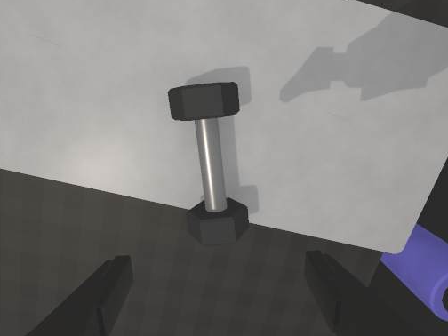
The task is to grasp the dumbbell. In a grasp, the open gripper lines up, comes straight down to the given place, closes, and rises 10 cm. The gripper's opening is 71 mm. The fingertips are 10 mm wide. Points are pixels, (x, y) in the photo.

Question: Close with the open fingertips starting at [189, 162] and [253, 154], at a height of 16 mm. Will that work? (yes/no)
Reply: yes
